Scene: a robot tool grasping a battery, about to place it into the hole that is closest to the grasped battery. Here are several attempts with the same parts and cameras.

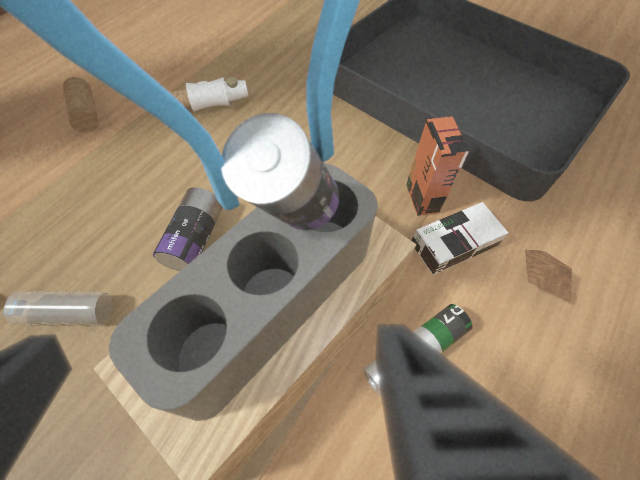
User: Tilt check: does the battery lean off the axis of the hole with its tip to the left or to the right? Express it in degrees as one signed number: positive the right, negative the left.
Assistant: 12
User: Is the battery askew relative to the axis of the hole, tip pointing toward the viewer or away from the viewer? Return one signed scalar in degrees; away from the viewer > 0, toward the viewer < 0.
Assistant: 23
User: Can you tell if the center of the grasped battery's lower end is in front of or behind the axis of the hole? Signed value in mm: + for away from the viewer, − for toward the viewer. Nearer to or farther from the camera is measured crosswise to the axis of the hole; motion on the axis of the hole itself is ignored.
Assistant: -1.8
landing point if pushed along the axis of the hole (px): (307, 208)

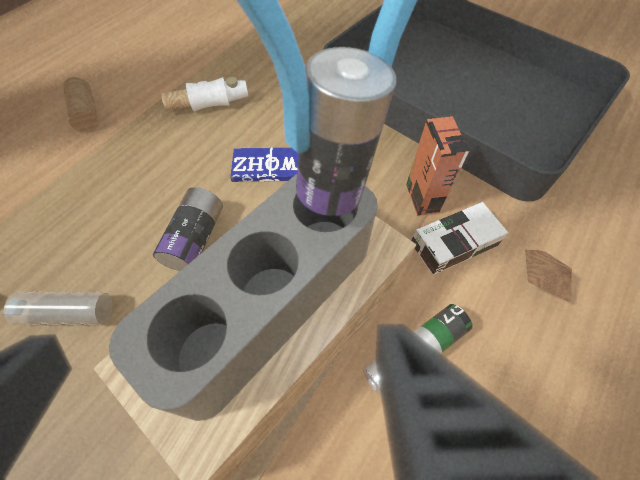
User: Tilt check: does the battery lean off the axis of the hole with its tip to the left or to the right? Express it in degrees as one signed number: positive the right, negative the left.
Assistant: -6
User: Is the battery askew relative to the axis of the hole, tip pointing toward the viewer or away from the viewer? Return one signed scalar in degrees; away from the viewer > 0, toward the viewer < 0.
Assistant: -4
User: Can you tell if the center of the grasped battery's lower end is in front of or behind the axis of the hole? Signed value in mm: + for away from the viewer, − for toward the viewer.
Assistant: -2.1
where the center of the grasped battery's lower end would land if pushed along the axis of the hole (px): (328, 208)

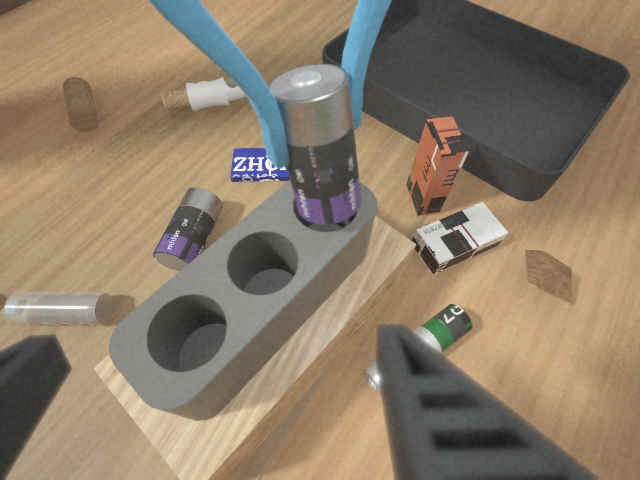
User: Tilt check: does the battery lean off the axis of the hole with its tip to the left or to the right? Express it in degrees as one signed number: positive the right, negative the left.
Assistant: 10
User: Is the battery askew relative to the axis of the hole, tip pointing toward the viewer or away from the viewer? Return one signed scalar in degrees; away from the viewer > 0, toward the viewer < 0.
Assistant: -13
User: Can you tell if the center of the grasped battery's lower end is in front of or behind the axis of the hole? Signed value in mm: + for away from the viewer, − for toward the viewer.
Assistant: -3.4
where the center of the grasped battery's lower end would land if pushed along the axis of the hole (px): (329, 211)
